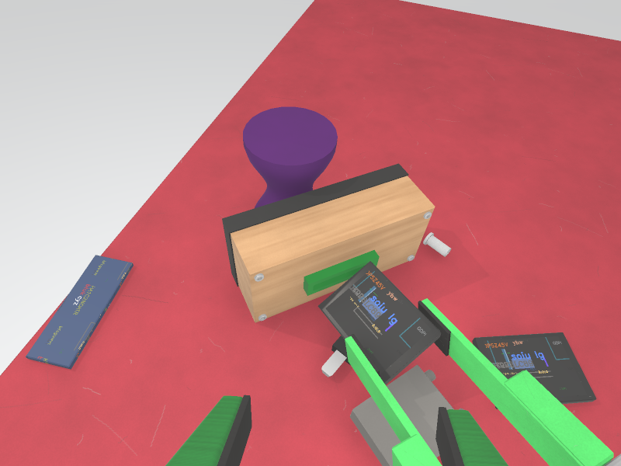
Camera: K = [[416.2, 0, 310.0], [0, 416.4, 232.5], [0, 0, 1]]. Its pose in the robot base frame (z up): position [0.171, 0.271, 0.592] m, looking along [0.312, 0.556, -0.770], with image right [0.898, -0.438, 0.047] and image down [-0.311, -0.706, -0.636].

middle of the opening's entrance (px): (343, 276)
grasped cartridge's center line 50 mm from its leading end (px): (395, 341)
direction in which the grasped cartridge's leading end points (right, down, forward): [-0.56, -0.61, 0.57]
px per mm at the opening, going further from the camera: 0.7
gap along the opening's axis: 8 mm
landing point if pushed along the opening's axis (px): (339, 276)
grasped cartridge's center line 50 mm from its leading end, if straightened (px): (385, 349)

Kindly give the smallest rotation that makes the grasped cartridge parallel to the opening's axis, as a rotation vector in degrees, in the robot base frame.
[5, 0, -8]

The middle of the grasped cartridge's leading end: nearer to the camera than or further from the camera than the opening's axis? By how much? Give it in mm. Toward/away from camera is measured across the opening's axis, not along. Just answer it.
nearer, 3 mm

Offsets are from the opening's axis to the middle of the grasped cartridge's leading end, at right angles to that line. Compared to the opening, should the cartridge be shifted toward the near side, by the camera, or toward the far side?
Toward the far side, 3 mm.

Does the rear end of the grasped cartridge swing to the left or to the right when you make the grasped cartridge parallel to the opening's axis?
left

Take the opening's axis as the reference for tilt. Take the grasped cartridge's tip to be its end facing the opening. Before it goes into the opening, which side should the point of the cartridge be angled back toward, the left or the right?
It should be angled back toward the right.

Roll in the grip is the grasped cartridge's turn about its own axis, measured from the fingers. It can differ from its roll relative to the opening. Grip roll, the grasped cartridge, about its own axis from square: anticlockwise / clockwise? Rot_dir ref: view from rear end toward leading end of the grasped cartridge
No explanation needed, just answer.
anticlockwise

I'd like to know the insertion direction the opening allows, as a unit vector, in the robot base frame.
[0.00, 1.00, 0.00]

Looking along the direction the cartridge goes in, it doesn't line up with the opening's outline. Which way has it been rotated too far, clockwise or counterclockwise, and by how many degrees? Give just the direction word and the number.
counterclockwise 24

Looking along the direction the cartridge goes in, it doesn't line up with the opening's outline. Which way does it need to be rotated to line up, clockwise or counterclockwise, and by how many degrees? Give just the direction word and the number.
clockwise 24

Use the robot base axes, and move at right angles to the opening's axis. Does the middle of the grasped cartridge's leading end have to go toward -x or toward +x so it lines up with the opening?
+x

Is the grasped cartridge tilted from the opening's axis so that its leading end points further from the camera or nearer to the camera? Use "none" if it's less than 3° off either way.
none

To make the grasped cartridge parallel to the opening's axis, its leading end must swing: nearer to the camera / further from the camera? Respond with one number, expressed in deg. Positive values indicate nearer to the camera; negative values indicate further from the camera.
1

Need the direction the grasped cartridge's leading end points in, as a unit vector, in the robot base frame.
[-0.13, 0.99, -0.08]
